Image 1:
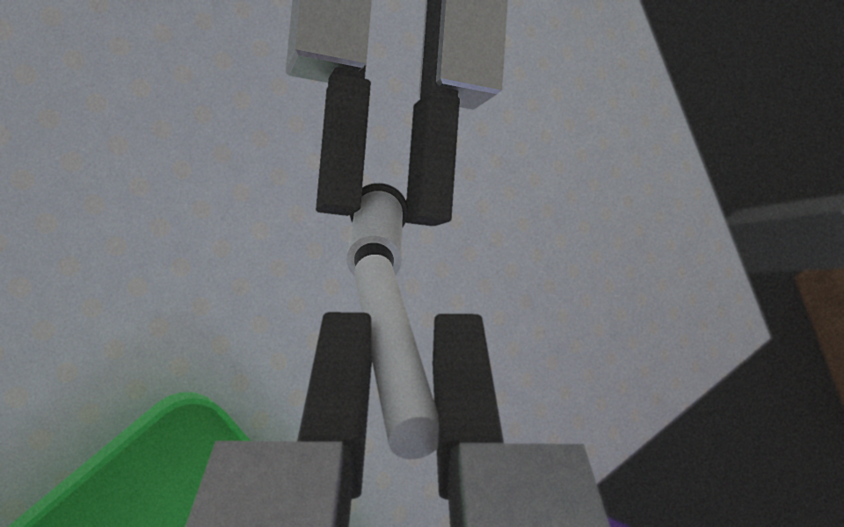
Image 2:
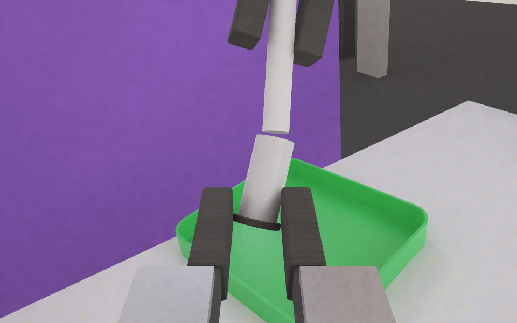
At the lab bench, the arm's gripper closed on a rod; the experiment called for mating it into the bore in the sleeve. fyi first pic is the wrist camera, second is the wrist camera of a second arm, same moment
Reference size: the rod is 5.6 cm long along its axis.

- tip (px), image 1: (373,271)
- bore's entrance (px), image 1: (374,260)
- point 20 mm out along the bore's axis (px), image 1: (369,305)
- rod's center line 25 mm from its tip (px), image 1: (389,331)
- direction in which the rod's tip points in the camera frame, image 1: [-0.18, -0.47, 0.87]
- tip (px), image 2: (275,132)
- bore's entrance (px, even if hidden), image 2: (275,139)
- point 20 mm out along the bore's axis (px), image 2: (288,82)
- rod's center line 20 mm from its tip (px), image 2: (279,74)
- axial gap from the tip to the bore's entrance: 3 mm
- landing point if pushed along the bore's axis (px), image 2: (273,139)
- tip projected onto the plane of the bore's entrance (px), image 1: (374,266)

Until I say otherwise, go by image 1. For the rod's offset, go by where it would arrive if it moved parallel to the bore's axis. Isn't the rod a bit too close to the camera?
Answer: No

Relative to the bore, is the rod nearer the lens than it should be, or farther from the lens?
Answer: Farther

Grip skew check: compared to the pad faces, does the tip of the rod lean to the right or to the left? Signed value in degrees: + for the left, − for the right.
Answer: +10
